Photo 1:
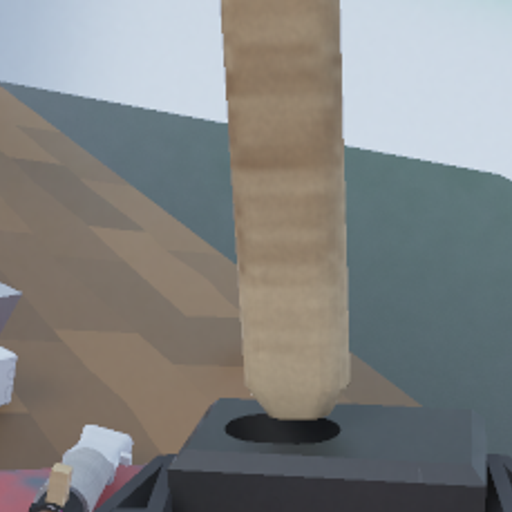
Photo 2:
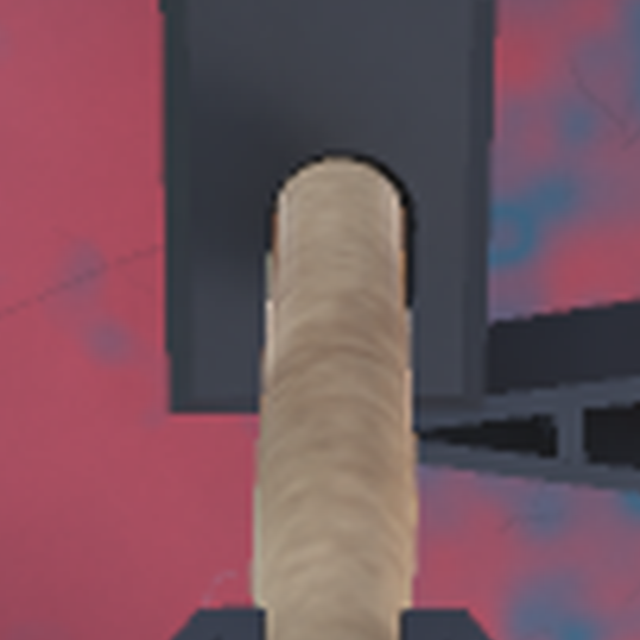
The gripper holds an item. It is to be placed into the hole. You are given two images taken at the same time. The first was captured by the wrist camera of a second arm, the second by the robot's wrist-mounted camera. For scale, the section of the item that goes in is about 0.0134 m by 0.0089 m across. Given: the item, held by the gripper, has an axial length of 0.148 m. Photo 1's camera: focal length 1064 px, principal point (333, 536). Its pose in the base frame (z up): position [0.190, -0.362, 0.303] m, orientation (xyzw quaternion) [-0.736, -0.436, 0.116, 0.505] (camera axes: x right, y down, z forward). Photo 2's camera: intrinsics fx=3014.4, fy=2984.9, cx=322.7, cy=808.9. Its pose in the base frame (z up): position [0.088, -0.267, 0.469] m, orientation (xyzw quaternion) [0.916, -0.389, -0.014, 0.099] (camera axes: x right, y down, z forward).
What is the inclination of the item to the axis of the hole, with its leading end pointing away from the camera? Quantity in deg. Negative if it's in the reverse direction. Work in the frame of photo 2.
-2.0
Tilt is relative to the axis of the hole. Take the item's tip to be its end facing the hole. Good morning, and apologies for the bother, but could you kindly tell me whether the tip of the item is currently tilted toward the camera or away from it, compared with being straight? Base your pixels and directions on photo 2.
Toward
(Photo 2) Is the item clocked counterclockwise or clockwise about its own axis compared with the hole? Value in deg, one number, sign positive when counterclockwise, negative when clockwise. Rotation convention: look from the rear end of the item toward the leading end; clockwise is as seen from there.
-2.2
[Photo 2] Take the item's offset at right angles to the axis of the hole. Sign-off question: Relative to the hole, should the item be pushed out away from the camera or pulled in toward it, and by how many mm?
Out away from the camera, 2 mm
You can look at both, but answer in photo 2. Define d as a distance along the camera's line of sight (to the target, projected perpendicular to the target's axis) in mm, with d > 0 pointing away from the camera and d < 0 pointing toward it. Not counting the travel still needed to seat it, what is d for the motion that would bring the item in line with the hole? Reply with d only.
2
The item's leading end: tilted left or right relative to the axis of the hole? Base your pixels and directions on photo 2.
right
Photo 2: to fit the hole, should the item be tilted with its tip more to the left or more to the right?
left
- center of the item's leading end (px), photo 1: (299, 413)
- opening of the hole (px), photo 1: (282, 428)
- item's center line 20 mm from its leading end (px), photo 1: (291, 253)
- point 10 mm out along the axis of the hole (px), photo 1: (281, 352)
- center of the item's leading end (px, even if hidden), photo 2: (336, 235)
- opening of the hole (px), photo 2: (342, 255)
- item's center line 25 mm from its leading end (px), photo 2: (335, 359)
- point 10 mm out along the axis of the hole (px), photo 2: (349, 296)
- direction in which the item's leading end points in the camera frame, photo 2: [0.01, -0.49, 0.87]
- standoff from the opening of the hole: 0.002 m
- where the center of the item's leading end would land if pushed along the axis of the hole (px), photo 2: (335, 227)
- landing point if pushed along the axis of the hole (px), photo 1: (299, 427)
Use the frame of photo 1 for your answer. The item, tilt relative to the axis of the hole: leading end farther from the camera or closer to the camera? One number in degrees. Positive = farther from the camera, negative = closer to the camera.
-3.3
